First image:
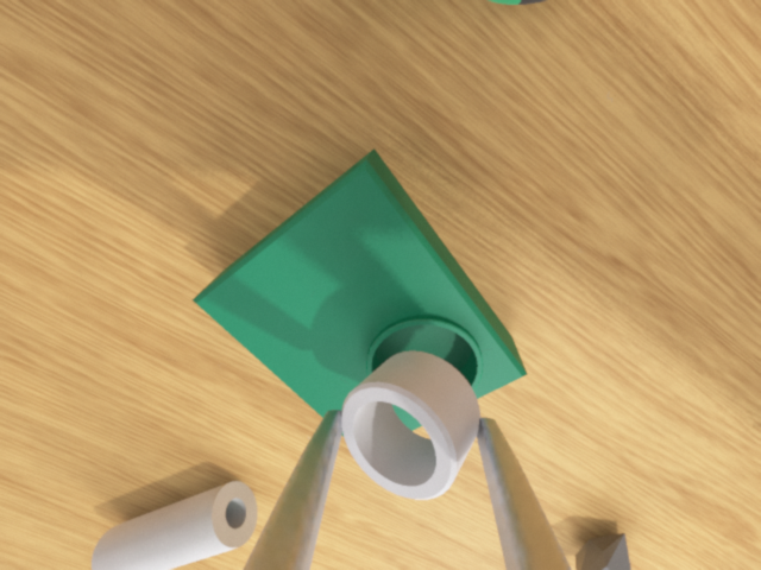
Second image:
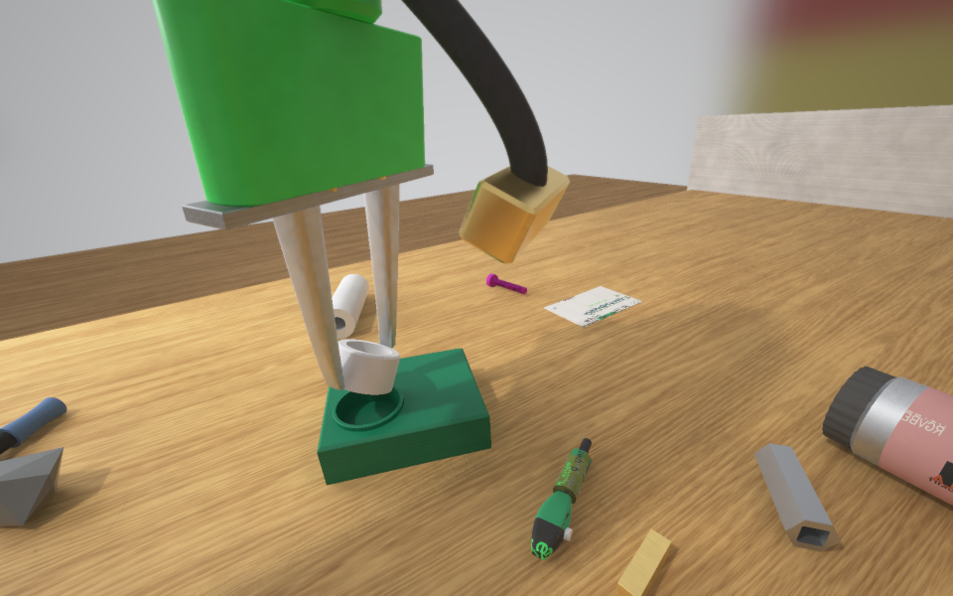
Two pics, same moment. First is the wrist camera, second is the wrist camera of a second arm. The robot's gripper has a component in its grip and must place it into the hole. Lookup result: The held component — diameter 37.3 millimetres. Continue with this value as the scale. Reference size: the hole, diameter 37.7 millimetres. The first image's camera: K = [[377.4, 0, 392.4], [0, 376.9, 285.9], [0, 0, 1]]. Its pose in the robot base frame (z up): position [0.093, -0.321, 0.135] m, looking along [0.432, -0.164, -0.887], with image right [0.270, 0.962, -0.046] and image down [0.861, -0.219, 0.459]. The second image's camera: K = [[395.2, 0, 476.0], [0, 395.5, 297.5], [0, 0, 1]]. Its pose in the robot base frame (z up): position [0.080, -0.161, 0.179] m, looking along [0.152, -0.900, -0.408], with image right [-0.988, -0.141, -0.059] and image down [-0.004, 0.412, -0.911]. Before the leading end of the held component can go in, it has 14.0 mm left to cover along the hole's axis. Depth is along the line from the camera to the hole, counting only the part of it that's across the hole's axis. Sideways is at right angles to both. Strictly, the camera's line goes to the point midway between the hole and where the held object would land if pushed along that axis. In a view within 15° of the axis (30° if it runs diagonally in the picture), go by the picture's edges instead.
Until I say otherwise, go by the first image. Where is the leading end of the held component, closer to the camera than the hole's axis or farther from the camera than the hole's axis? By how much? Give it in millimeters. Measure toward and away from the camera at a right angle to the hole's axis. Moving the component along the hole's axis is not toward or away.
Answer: 3 mm farther
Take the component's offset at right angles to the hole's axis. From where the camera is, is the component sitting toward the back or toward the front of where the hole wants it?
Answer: back
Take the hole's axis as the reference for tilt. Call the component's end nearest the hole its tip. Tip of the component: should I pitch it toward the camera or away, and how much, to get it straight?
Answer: Toward, 10.5°
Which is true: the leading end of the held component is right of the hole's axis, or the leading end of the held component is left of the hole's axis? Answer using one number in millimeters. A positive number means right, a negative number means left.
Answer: 0
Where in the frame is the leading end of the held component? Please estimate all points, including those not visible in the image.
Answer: (424, 403)
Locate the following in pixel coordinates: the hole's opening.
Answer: (424, 369)
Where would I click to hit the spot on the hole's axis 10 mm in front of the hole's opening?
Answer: (424, 388)
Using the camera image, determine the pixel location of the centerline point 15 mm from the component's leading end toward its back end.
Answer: (403, 430)
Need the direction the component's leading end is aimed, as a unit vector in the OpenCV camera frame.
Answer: [0.50, -0.28, 0.82]
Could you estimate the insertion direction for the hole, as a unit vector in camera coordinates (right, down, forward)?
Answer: [0.05, -0.46, 0.89]
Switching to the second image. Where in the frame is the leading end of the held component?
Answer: (360, 382)
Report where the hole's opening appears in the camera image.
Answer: (368, 403)
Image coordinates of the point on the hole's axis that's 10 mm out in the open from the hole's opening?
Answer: (365, 389)
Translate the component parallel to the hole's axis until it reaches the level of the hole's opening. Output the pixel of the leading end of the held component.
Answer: (364, 402)
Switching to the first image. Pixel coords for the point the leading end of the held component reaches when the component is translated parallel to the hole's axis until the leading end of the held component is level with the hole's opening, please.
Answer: (423, 374)
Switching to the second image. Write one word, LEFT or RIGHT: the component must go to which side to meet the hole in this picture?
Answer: RIGHT
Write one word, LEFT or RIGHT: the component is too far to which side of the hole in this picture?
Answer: LEFT
